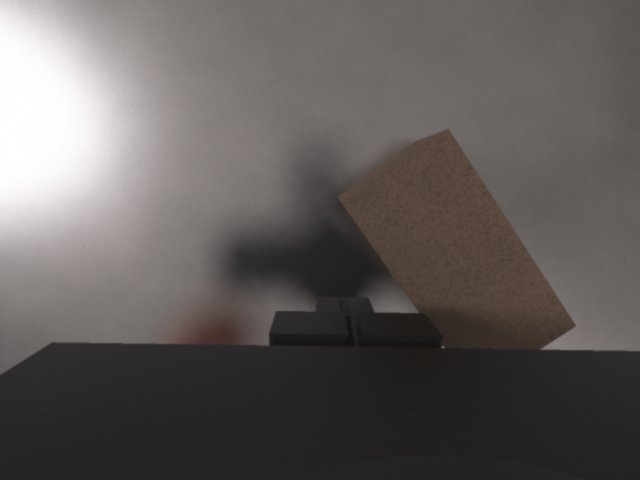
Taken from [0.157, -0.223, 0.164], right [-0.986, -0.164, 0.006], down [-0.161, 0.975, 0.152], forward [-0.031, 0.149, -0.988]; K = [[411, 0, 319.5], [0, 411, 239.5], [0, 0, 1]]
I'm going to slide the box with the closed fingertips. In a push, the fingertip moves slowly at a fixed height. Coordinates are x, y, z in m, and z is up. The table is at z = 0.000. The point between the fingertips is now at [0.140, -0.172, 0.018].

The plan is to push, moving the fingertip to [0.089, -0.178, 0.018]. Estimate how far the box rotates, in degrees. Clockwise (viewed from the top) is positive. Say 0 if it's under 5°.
-32

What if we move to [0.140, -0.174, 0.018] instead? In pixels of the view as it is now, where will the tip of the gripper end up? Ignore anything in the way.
[342, 317]
